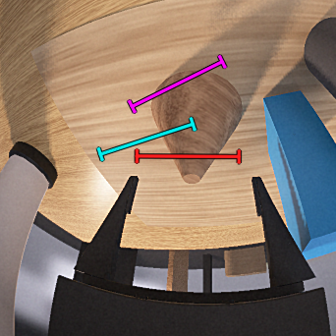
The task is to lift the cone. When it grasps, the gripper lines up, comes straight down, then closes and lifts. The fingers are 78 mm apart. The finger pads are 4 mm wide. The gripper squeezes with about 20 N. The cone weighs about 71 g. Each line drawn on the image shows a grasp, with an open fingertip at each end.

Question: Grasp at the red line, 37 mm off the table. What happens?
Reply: It slips out as the fingers close.
